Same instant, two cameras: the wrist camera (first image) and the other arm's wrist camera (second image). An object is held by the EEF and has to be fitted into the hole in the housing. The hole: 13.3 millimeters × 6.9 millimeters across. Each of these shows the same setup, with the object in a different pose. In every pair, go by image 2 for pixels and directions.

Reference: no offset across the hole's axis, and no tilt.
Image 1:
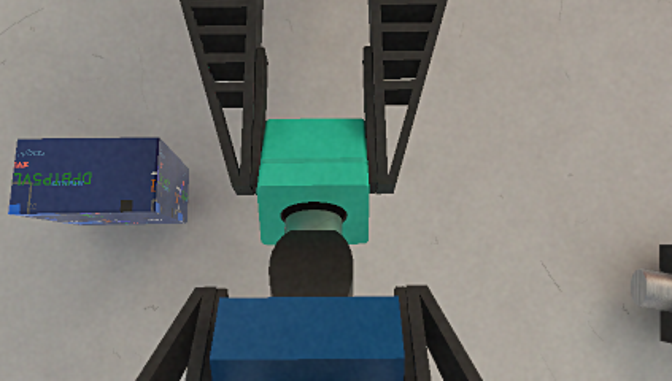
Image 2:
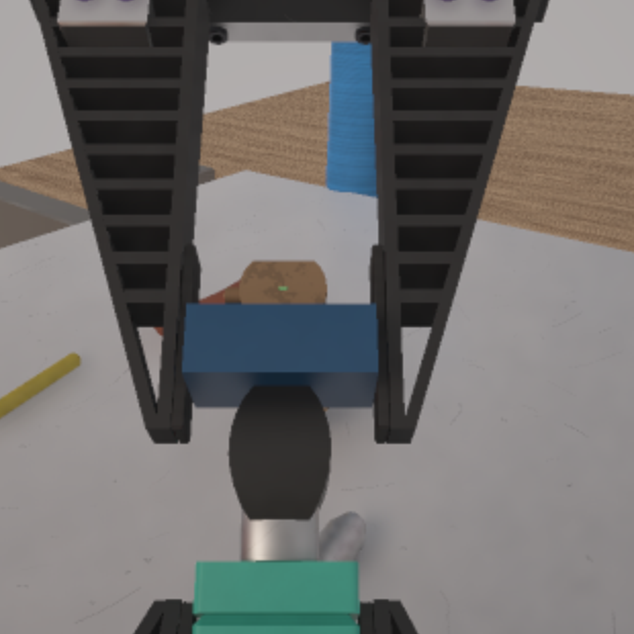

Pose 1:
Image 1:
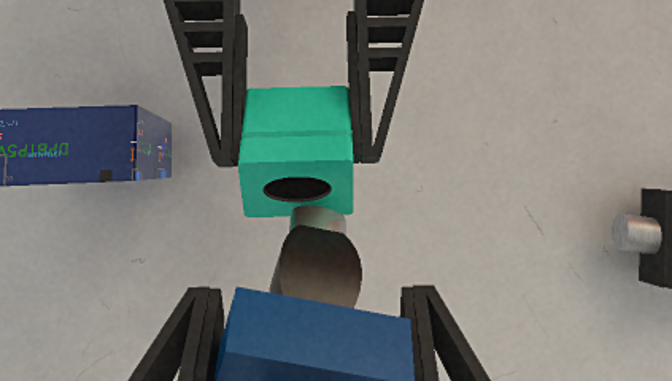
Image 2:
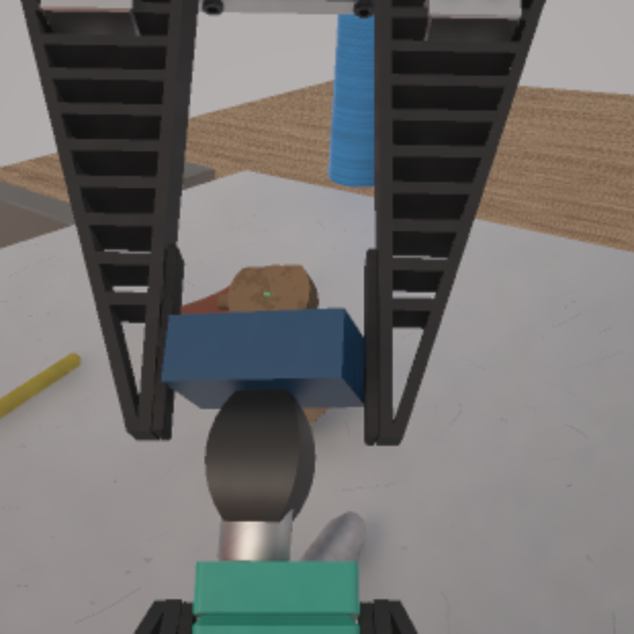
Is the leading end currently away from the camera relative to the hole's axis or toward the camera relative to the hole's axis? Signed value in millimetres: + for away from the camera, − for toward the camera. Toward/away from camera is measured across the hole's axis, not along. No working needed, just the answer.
6.2
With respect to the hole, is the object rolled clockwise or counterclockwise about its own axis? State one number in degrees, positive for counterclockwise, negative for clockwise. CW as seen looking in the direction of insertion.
-15

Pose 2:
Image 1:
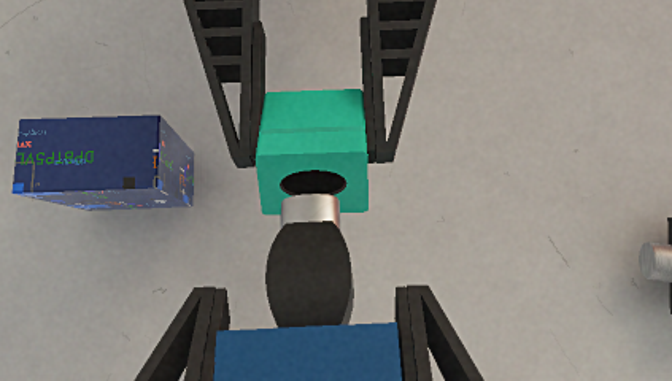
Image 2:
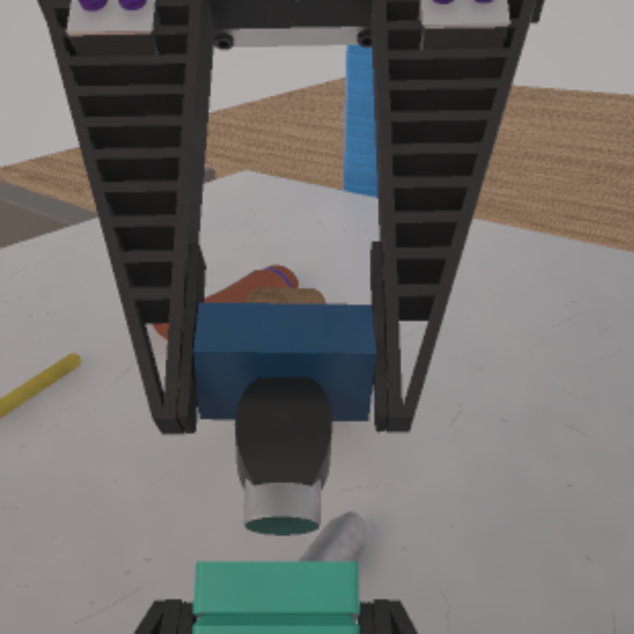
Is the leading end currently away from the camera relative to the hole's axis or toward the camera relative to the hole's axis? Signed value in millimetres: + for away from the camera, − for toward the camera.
-1.5
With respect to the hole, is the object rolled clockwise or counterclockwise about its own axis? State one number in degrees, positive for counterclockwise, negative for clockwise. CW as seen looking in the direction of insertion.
2

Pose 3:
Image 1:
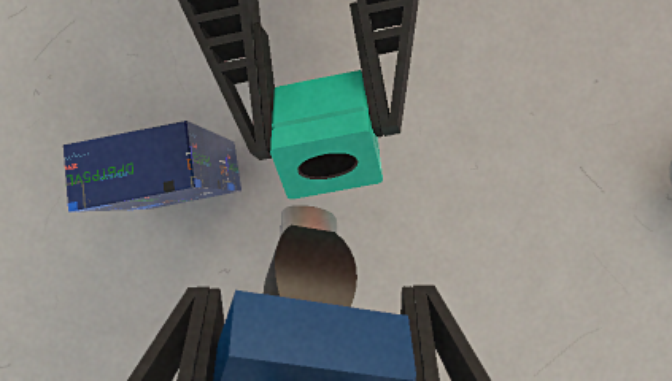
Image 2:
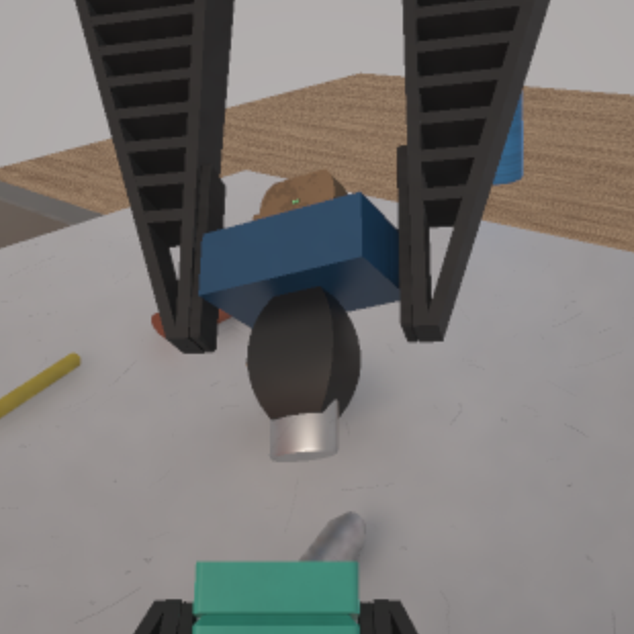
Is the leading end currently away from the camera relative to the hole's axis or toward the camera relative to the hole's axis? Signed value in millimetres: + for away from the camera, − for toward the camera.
-3.3
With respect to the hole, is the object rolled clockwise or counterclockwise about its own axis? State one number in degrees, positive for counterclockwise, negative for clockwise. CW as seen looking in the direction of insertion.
-29

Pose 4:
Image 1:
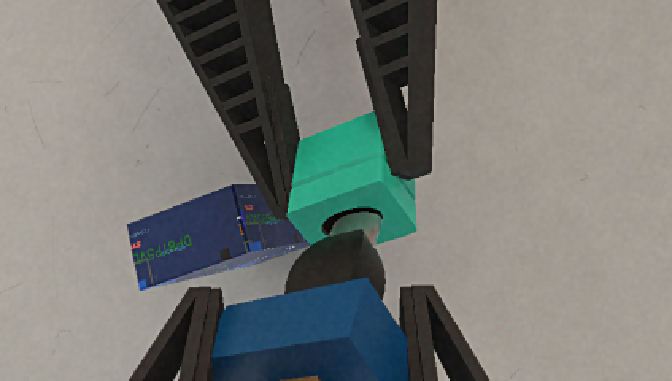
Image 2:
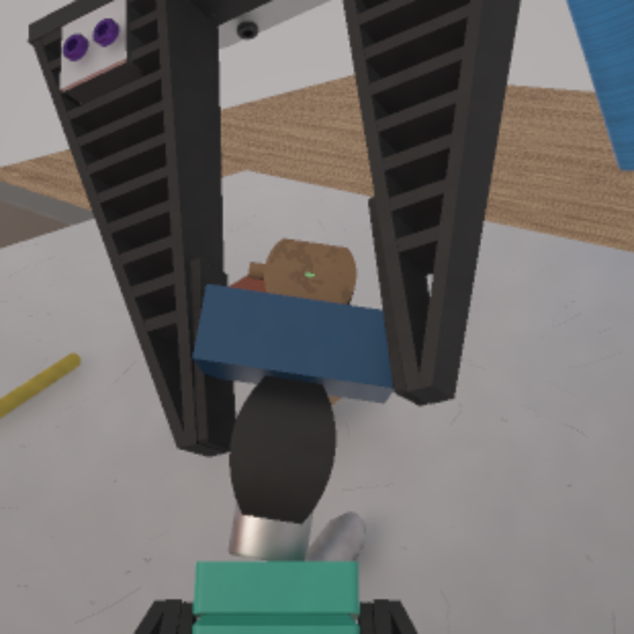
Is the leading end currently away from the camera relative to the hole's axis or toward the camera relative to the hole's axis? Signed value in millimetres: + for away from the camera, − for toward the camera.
-0.5
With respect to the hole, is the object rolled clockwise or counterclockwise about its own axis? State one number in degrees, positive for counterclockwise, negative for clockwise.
2

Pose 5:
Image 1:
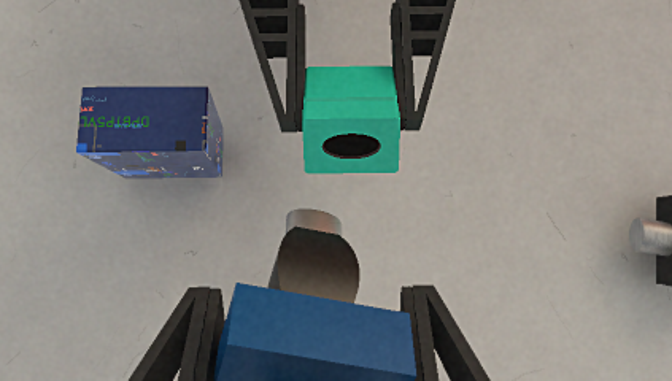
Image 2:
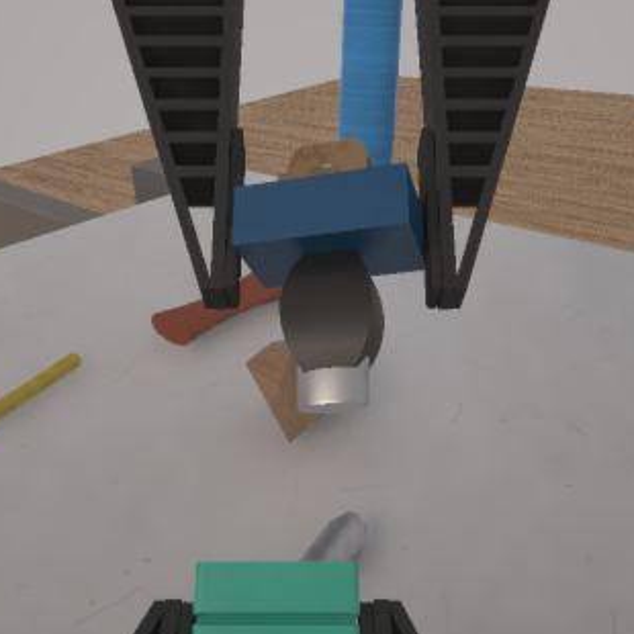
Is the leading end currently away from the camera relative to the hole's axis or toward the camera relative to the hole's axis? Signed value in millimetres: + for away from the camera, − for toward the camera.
-1.2
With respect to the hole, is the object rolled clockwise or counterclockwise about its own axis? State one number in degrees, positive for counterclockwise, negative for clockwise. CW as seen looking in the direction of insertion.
-15
